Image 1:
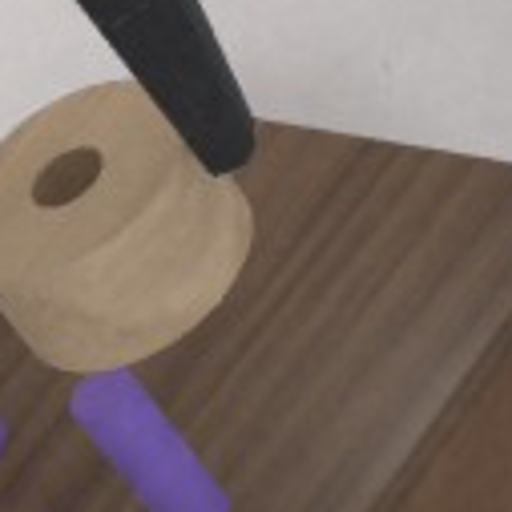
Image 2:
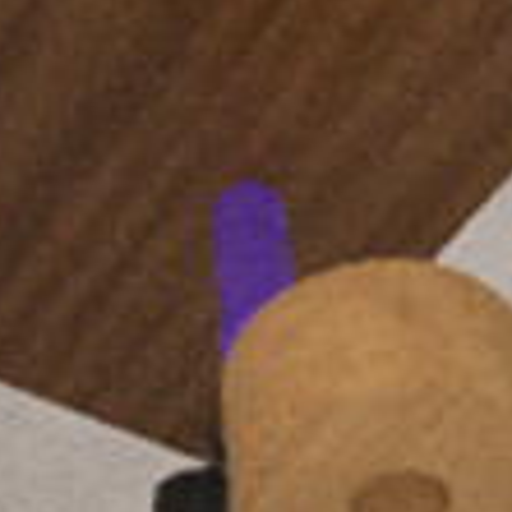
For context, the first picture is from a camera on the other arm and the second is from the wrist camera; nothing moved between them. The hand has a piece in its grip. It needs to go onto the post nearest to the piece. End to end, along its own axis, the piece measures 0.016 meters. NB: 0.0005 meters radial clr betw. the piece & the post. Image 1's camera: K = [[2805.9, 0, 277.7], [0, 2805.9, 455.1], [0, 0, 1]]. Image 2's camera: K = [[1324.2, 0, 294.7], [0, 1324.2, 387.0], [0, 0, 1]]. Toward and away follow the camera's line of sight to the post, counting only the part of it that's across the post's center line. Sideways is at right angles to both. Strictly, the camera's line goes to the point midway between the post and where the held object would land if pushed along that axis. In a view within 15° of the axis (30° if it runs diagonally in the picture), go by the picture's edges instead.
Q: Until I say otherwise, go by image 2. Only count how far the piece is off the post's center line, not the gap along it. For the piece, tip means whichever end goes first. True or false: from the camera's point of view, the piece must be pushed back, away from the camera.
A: True
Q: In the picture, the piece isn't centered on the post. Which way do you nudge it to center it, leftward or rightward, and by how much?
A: Leftward, 11.5 mm
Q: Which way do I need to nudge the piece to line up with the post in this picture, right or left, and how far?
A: Left, 11.5 mm
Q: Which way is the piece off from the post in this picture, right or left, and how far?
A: Right, 11.5 mm
